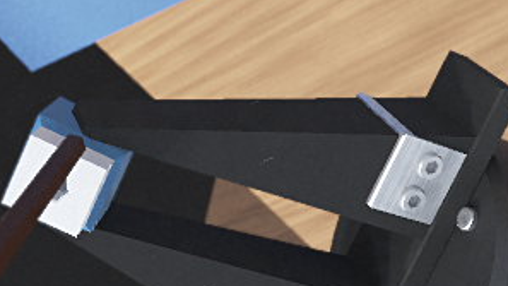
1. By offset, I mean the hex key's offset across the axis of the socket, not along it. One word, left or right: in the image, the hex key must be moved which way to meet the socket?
left
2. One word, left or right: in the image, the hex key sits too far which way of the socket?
right
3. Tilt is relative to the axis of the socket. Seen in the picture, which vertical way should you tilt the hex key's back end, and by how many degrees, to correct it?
Up, 2°
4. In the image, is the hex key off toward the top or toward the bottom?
Top
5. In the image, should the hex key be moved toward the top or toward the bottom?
Bottom
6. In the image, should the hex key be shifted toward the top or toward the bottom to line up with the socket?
Toward the bottom
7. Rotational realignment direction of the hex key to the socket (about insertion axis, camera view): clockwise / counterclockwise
clockwise
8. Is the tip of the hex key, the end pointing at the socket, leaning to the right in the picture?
No
